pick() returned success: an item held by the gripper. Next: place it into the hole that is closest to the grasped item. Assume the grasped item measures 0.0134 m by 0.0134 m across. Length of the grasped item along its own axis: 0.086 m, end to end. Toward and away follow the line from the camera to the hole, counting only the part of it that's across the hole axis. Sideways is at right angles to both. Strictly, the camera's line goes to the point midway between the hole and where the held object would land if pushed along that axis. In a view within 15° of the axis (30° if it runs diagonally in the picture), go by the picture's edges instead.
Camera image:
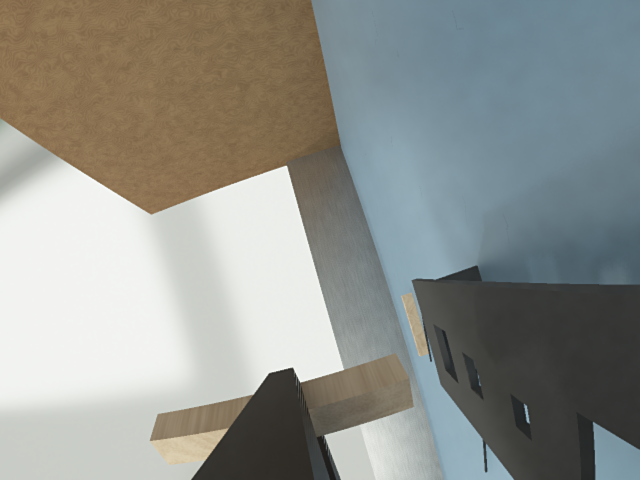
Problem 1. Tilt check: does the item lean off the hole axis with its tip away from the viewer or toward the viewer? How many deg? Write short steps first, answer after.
If it were straight, the item would be seen about 87° from end-on
It's seen about 82° from end-on
Its back end leans 87 - 82 = 5° toward the viewer, so its tip points away from the viewer
So: Away, 5°

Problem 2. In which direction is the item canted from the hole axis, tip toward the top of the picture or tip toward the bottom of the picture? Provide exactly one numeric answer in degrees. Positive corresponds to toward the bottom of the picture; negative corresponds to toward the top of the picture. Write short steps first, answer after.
Tip at (404, 379)
50 mm back along its center line: (257, 422)
If it were straight, that would be at (259, 416)
The difference has a component of 5.4 px toward the bottom of the picture
At about 2.91 px/mm, that's 5.4 / 2.91 = 1.9 mm
Its back end leans asin(1.9 / 50) = 2° that way, so its tip points toward the top of the picture
So: -2

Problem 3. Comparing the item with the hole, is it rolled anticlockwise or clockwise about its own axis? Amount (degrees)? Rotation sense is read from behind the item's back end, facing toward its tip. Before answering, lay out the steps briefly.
Across its tip, its midline runs from (402, 365) to (407, 393)
Matched to the hole, that would run from (399, 361) to (410, 398)
So it's rolled about 27° clockwise
So: Clockwise, 27°

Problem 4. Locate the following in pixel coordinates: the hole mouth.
(472, 375)

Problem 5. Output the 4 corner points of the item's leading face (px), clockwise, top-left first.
(395, 352), (409, 378), (414, 406), (401, 381)

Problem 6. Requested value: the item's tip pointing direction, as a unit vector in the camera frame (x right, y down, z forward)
[0.96, -0.29, 0.04]

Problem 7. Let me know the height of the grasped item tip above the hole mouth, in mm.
22.5 mm

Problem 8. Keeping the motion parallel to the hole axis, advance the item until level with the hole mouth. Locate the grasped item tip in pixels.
(469, 357)
